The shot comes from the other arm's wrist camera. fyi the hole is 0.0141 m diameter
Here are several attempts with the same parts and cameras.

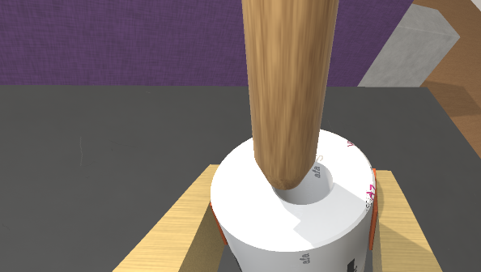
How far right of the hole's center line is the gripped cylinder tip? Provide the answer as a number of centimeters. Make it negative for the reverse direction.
-0.42
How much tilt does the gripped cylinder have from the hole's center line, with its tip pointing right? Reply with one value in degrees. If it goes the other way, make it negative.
-7
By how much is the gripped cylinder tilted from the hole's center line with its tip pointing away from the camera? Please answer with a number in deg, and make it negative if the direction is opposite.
7

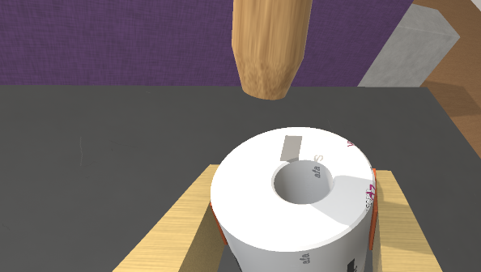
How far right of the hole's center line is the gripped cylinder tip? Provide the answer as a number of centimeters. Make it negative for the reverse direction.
-0.56
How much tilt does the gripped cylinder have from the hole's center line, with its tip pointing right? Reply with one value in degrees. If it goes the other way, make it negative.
-15
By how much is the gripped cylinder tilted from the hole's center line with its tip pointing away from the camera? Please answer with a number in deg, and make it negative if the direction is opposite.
-13

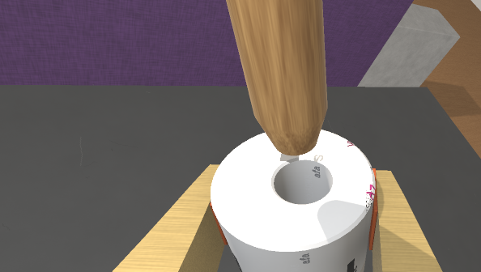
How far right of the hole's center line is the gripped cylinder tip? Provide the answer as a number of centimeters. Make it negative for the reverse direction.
-0.07
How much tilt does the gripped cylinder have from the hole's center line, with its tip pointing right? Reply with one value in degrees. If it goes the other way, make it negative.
1
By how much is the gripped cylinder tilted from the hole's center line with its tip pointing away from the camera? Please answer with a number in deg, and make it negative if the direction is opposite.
-1

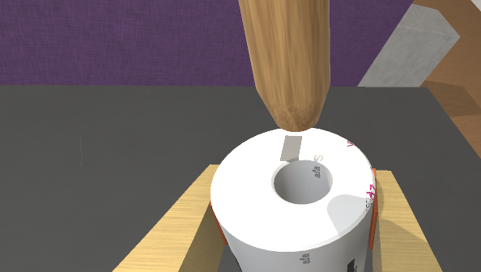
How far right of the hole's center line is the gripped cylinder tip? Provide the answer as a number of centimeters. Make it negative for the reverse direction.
0.00
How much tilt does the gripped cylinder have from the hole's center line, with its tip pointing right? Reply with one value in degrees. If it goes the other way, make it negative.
0
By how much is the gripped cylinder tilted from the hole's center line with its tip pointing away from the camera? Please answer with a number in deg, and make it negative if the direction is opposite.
0

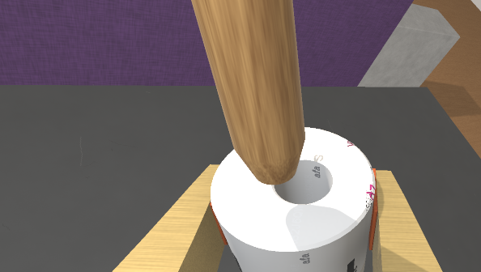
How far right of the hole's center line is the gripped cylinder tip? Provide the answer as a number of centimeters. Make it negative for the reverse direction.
-0.57
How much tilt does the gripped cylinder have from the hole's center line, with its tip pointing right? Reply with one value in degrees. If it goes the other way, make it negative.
0
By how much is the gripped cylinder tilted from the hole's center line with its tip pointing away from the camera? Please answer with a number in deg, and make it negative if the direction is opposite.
-4
